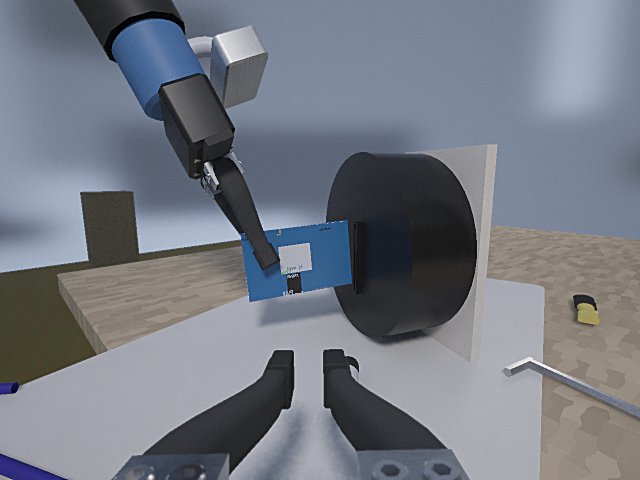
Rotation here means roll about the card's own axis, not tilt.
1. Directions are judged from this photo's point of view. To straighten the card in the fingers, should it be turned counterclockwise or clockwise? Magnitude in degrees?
counterclockwise, 14°

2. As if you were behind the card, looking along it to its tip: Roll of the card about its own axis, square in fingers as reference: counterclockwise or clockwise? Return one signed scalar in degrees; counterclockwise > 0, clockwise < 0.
-14

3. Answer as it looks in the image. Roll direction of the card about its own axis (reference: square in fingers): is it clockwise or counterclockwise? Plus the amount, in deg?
clockwise, 14°
